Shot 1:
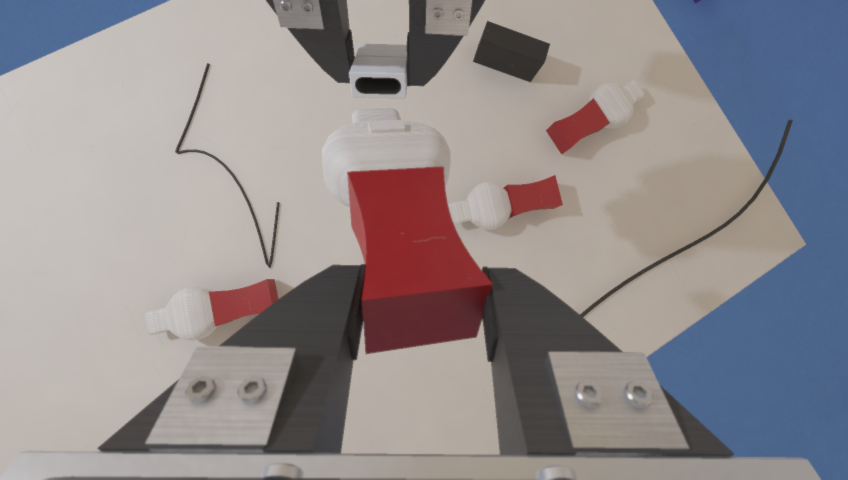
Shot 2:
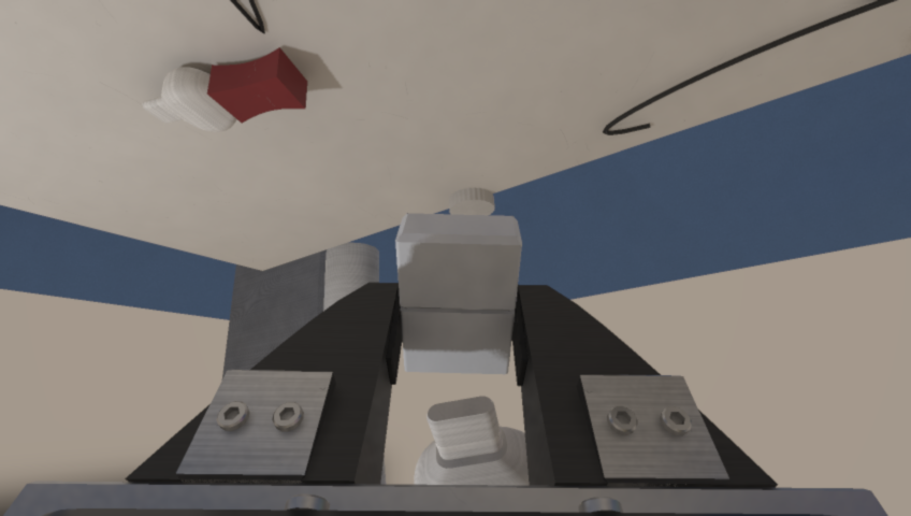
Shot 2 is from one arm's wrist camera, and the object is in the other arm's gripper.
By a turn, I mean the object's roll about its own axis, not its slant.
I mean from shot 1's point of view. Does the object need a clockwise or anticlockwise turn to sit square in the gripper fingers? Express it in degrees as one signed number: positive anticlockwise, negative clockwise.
3
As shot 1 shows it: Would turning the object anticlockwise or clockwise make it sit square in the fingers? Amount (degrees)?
anticlockwise, 3°
